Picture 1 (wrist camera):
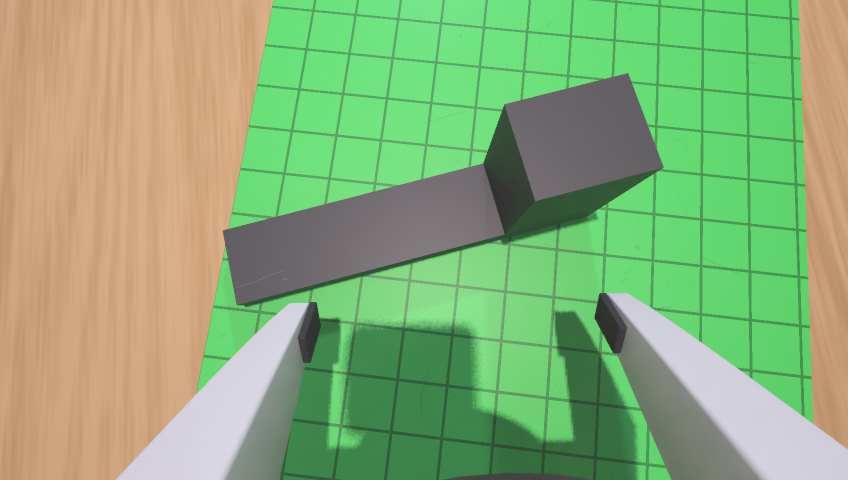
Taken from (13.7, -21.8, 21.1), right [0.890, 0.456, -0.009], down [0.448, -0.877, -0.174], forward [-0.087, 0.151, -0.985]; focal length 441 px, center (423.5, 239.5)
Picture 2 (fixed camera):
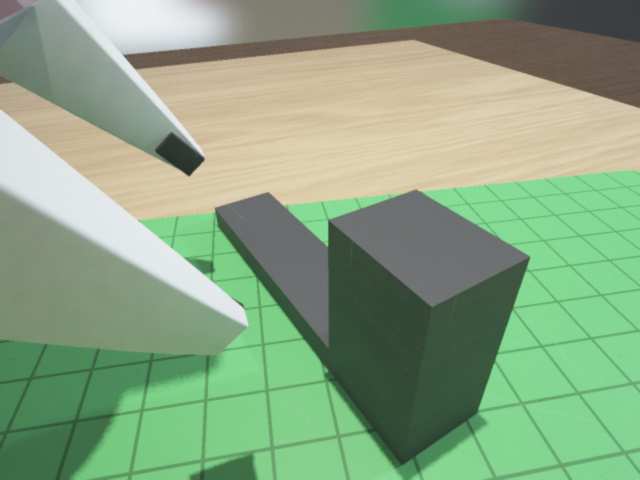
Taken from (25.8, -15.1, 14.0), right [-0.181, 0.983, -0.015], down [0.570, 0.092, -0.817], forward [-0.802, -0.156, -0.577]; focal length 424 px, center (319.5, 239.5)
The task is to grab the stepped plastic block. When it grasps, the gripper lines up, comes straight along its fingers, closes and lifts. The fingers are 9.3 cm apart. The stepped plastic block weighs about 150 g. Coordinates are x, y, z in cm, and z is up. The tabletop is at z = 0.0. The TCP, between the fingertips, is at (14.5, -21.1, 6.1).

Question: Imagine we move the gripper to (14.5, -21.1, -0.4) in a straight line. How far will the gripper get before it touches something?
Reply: About 5.8 cm
